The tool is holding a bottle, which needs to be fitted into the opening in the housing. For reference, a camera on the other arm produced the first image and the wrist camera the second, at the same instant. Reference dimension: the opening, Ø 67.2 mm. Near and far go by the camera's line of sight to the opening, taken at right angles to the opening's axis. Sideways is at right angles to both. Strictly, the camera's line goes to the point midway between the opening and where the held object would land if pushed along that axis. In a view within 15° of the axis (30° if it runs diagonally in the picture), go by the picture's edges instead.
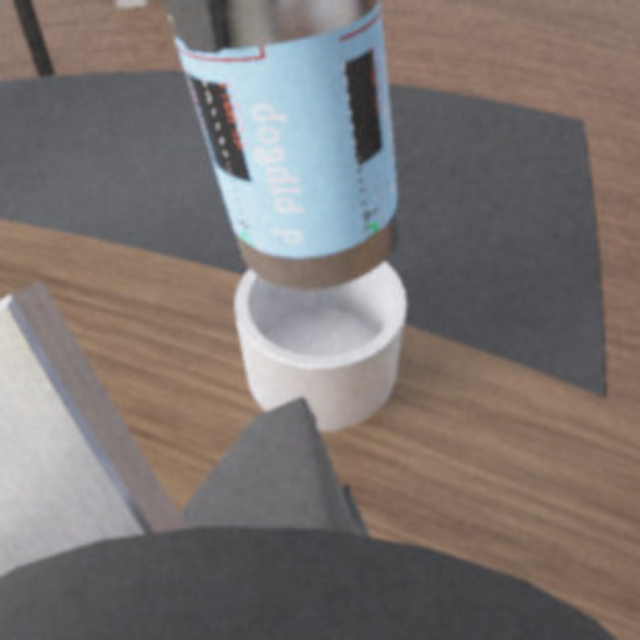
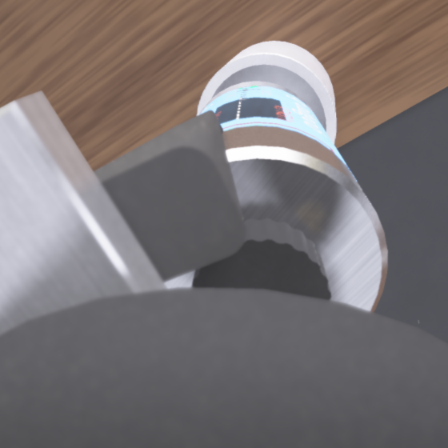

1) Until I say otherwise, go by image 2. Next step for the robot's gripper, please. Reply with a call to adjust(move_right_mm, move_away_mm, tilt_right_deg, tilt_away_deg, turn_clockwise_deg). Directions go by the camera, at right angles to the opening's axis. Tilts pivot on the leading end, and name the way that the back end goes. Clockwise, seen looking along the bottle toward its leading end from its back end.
adjust(-0.1, -0.6, -6, 6, 0)

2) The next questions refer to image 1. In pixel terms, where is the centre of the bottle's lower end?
(320, 239)

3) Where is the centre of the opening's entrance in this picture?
(320, 298)

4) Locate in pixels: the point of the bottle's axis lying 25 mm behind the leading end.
(311, 191)

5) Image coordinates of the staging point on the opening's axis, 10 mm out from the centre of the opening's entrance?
(320, 283)

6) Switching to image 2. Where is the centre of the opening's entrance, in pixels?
(265, 130)

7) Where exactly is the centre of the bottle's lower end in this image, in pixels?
(256, 152)

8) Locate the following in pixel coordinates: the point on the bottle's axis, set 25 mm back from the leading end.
(257, 166)

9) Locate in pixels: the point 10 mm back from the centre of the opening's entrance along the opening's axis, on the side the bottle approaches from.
(263, 135)

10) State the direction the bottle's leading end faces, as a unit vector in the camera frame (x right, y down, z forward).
[-0.01, -0.48, 0.88]

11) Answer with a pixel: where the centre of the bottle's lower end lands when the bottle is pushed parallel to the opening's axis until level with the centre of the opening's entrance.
(265, 131)

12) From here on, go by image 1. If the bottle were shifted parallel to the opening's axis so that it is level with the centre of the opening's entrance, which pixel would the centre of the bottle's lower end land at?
(321, 297)

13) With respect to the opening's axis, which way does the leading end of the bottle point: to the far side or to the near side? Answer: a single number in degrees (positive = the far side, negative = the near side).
-4.1

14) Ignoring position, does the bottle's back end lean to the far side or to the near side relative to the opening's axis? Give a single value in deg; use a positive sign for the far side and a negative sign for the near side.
4.1
